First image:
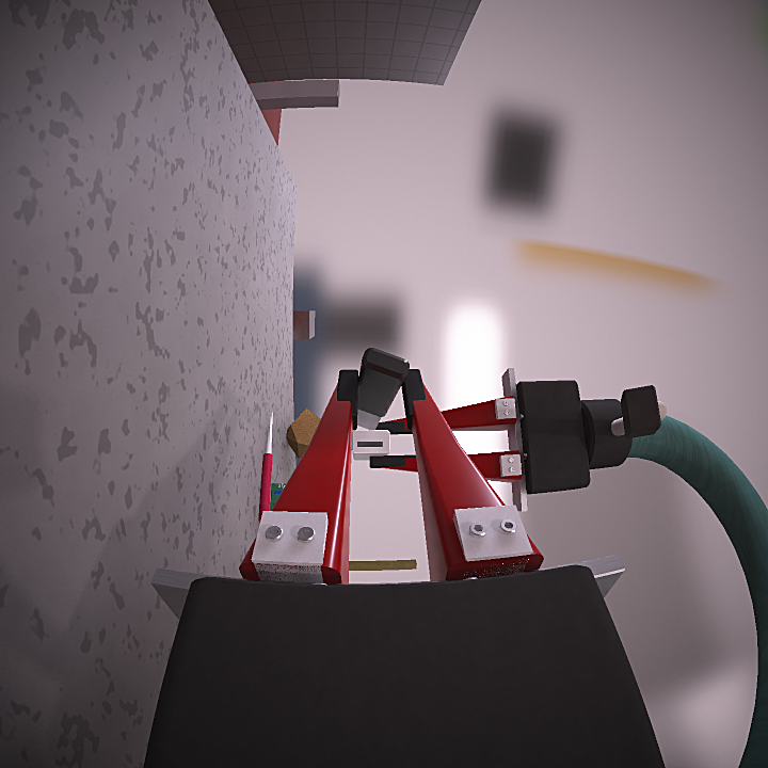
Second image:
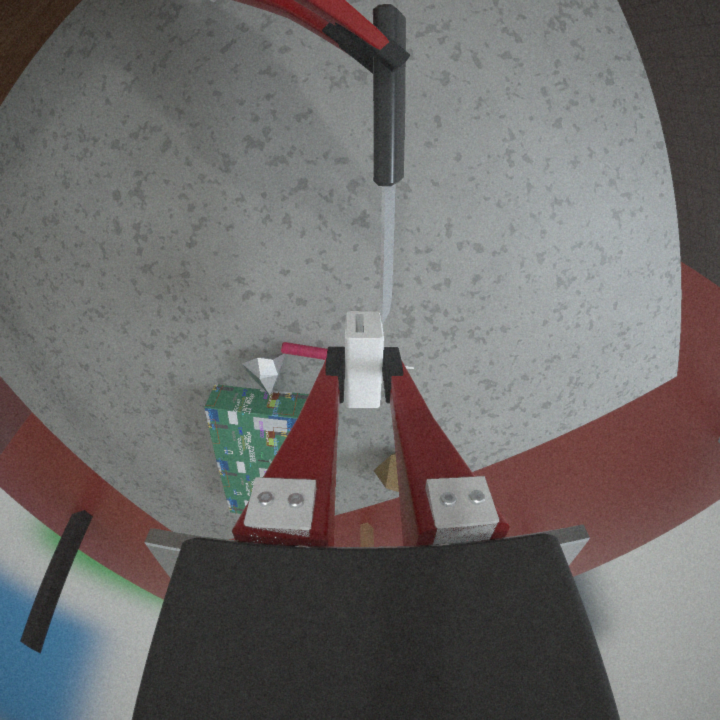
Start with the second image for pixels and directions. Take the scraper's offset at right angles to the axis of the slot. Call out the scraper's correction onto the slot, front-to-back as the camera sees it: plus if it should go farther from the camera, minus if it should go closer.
-5.4 mm
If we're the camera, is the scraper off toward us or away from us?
away from us
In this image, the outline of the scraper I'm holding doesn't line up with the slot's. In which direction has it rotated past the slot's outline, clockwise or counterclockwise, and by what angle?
Clockwise, 20.0°.
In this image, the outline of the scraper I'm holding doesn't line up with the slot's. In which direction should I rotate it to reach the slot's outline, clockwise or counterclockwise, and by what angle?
Counterclockwise, 20.0°.
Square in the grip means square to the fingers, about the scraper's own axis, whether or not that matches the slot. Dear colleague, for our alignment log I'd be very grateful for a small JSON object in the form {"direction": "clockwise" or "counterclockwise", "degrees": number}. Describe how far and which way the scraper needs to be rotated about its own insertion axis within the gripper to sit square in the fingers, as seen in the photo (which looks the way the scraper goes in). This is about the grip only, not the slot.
{"direction": "counterclockwise", "degrees": 20.1}
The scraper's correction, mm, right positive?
-13.5 mm
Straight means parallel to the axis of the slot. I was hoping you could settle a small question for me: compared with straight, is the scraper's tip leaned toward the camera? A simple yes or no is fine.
No
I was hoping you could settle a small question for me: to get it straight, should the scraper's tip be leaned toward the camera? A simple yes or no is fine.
Yes
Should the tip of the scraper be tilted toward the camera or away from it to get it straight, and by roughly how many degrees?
Toward the camera, 3.2°
